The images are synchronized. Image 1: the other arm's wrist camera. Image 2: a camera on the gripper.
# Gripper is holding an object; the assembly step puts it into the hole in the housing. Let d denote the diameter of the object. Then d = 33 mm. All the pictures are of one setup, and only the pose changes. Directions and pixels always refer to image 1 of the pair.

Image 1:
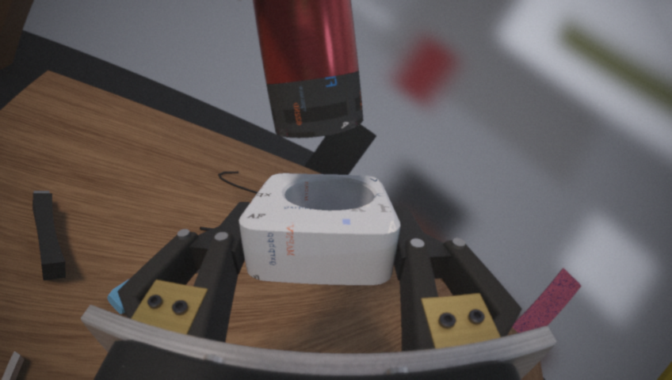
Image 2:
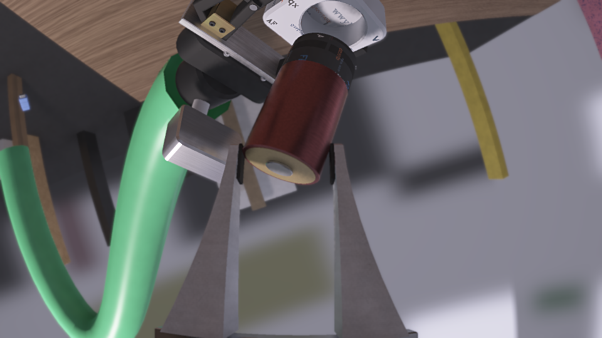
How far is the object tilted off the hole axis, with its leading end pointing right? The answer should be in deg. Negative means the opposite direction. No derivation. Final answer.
8

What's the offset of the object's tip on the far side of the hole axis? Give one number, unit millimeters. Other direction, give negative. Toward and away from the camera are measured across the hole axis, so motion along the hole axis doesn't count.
-0.1

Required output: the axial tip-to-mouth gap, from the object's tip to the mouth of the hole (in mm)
26.4 mm

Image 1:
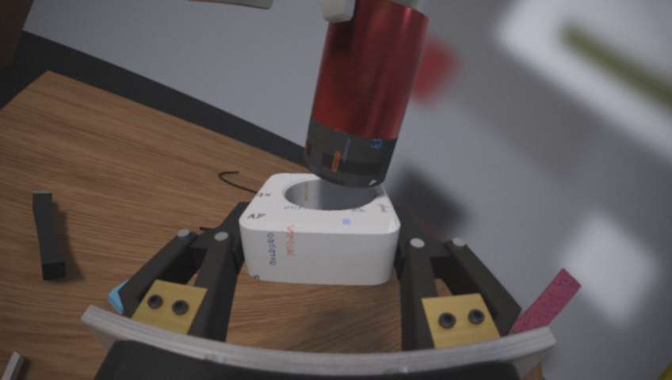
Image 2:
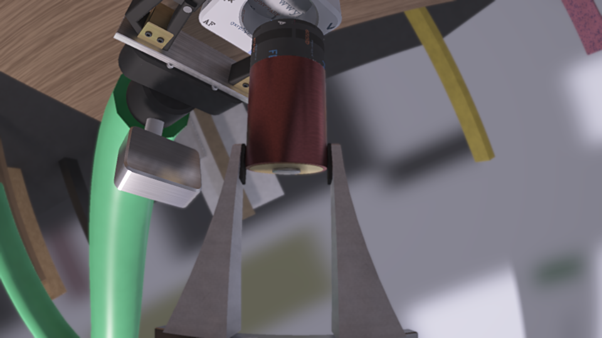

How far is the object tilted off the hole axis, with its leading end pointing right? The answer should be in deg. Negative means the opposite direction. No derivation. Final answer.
-10

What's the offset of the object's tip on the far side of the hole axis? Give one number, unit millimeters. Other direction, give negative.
1.1

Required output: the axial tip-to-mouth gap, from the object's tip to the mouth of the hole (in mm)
9.7 mm

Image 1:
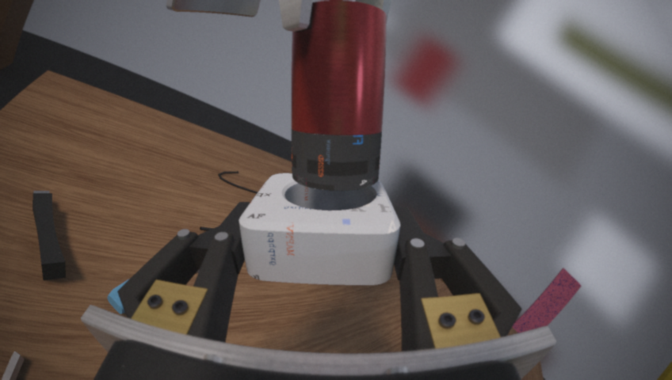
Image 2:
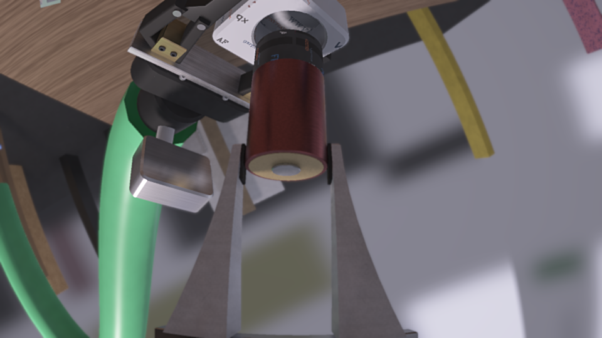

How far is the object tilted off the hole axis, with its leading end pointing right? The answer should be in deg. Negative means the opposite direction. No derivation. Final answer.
0

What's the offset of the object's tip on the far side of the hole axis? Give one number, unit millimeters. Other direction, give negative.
-2.2

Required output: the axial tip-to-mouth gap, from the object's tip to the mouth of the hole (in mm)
6.8 mm

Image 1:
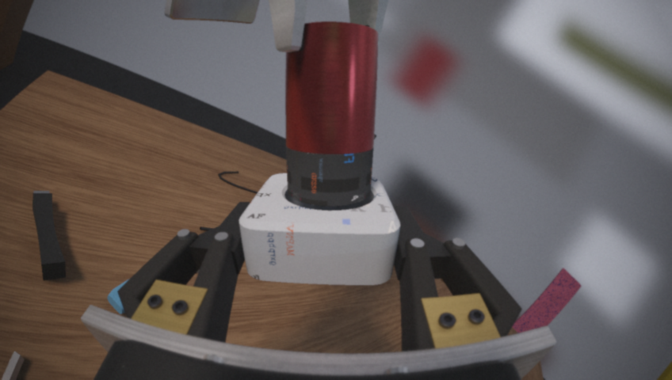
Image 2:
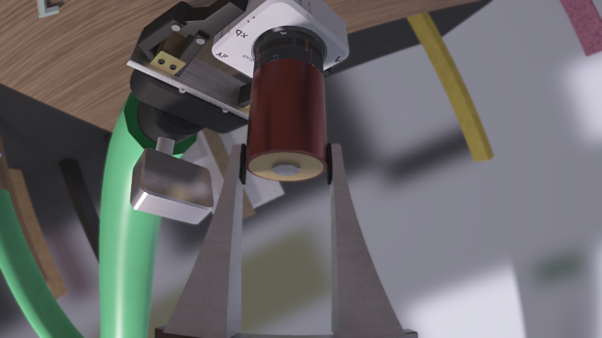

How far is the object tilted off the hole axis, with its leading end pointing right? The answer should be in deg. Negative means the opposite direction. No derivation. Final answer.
0

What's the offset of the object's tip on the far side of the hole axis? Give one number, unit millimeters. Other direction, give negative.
0.1

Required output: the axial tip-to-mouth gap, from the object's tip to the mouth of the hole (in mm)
0.2 mm

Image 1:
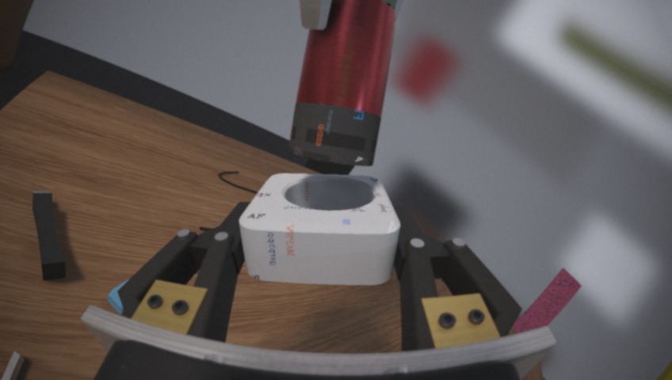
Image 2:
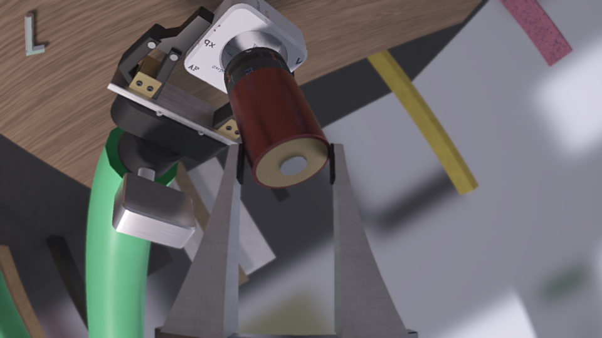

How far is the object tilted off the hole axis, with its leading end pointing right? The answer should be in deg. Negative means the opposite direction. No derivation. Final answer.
-8

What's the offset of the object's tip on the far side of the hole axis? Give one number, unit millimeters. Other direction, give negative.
0.6

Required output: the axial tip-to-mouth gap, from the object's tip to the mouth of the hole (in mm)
13.1 mm
